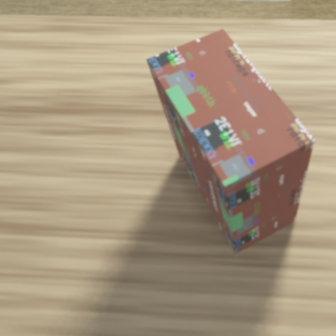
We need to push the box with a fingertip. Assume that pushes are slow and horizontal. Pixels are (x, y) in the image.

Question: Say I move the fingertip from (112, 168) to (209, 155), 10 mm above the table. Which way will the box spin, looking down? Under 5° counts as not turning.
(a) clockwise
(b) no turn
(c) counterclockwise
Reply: a
